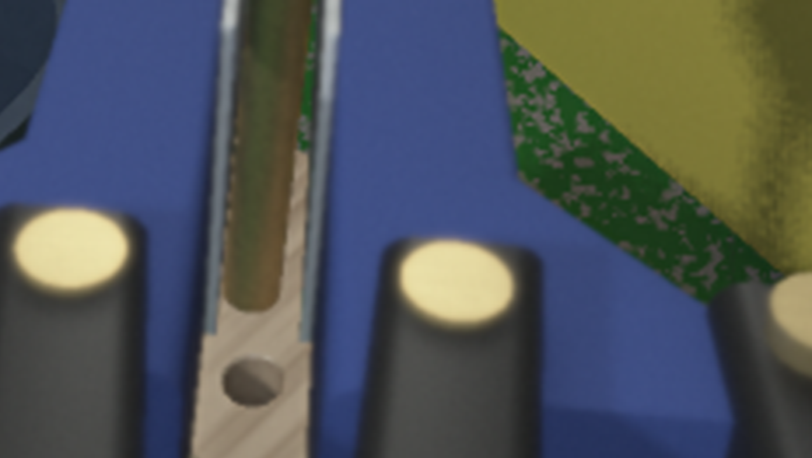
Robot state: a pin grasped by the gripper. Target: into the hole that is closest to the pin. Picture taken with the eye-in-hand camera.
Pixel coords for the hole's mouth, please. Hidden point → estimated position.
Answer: (252, 380)

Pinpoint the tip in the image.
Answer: (251, 290)

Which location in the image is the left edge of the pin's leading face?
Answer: (222, 290)

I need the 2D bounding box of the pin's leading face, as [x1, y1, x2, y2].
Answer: [222, 269, 280, 313]

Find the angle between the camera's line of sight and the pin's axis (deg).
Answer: 42°

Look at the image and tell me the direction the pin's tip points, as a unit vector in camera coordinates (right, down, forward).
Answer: [-0.06, 0.82, 0.57]

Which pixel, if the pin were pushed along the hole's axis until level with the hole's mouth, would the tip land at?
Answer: (256, 354)

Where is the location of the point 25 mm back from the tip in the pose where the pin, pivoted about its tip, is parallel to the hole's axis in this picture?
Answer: (231, 55)

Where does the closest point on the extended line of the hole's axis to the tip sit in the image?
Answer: (247, 316)

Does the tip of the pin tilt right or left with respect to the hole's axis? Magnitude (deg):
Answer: Left, 7°

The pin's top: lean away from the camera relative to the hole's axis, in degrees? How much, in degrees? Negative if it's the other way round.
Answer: 2

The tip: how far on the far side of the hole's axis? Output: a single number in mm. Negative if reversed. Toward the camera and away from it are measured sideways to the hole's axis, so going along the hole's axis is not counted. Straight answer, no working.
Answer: 2.4

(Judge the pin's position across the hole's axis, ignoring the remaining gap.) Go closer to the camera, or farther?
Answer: Closer.
